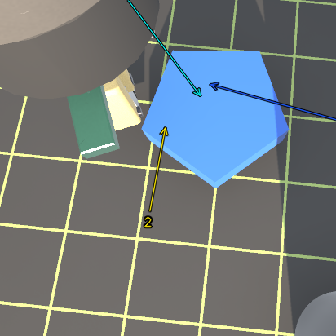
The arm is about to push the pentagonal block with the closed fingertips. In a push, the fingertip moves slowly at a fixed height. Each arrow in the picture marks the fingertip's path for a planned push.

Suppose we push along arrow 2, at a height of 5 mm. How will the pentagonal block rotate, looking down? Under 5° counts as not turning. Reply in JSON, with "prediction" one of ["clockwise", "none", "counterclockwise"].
{"prediction": "clockwise"}

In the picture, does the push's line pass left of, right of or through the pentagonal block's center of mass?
Left of it

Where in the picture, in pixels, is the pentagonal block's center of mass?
(215, 113)

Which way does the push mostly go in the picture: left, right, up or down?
up

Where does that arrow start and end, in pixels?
From (149, 211) to (165, 128)
